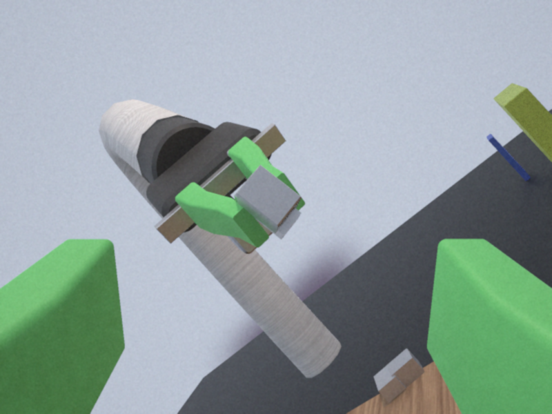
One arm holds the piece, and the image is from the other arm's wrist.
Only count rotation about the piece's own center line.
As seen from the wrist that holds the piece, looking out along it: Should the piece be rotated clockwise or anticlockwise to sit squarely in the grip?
anticlockwise

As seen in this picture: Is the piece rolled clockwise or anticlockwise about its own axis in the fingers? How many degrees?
anticlockwise, 8 deg

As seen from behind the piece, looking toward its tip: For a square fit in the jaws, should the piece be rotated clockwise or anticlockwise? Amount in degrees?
anticlockwise, 8 deg

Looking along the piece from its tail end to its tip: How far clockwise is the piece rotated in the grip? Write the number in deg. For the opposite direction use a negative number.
8
